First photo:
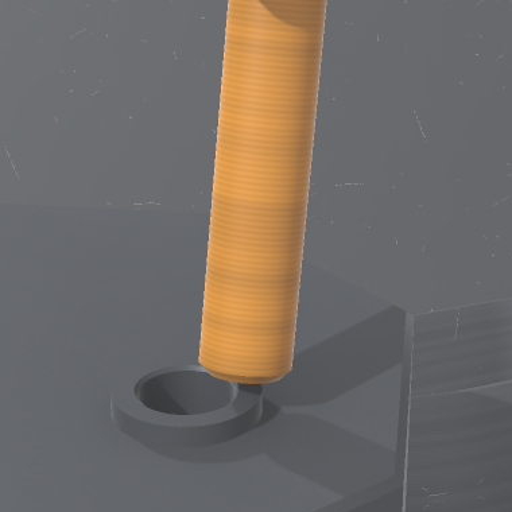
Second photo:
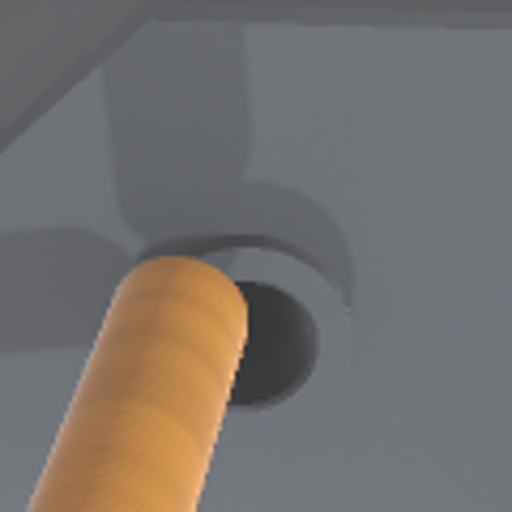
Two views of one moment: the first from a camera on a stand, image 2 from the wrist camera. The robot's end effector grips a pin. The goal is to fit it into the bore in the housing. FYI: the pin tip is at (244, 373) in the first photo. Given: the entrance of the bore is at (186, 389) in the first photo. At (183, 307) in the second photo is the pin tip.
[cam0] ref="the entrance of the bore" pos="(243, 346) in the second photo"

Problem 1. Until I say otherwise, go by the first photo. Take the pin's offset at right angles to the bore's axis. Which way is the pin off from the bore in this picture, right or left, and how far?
Right, 7 mm
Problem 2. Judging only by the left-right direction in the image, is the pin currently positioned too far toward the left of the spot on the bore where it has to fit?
No
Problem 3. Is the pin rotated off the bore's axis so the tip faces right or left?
Left
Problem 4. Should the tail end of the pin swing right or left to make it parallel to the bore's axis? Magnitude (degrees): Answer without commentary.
Left, 5°
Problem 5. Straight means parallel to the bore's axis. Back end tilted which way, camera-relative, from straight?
Away from the camera.
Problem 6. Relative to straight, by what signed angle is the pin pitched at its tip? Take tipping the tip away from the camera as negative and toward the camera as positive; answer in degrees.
+13°
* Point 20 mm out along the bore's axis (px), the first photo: (183, 225)
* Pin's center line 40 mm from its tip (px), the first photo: (276, 12)
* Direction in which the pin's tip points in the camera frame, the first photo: [-0.10, 0.96, 0.24]
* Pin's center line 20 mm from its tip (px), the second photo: (129, 460)
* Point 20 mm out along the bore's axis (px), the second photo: (260, 476)
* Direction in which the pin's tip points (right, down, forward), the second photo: [0.24, -0.52, 0.82]
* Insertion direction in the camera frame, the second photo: [0.03, -0.43, 0.90]
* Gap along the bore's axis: 2 mm
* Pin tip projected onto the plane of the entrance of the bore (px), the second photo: (182, 296)
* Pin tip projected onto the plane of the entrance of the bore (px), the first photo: (244, 390)
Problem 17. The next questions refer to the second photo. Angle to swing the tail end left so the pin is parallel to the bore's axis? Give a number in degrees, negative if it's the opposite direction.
-13
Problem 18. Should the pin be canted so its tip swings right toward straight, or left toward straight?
Left
